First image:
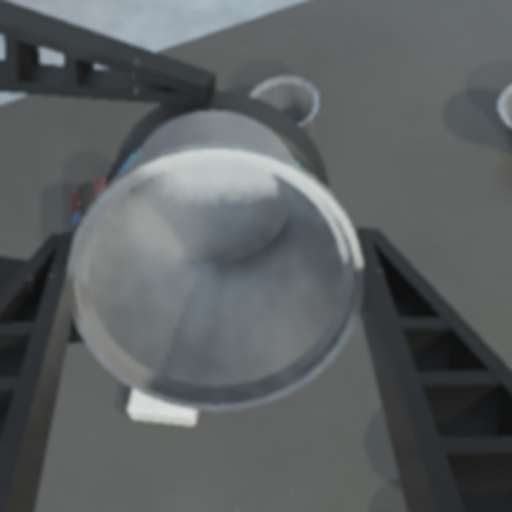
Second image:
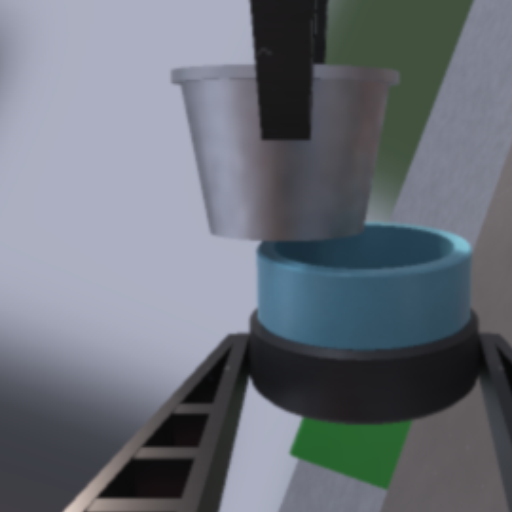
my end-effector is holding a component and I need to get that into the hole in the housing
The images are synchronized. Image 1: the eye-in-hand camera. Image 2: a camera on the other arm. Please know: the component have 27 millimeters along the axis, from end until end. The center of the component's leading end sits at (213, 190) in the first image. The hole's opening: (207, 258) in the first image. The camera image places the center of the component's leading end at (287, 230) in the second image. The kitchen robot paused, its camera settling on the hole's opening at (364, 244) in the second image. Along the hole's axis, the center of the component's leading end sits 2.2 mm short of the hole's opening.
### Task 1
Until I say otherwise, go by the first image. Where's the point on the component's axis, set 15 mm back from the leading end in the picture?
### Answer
(214, 238)
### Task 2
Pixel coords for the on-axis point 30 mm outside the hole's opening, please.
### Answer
(186, 375)
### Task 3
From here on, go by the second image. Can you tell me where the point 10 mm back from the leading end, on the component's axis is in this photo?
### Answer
(286, 172)
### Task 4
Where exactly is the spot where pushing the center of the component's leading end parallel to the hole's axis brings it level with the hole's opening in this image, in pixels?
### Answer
(287, 242)
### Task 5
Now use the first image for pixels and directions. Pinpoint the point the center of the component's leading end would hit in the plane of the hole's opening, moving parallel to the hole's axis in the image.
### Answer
(214, 183)
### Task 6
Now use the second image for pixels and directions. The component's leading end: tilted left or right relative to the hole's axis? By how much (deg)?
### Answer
0.3 degrees left
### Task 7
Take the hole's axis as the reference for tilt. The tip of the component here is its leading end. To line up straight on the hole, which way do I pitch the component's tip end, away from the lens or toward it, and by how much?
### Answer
Away from the lens, 5.6°
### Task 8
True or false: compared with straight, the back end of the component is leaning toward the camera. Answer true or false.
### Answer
false
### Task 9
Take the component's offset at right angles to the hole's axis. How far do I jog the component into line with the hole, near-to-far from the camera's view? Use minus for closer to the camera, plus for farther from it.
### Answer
-1.9 mm
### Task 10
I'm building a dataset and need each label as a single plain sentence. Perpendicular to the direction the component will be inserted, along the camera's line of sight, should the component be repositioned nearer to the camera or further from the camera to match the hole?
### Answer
It should be repositioned nearer to the camera.
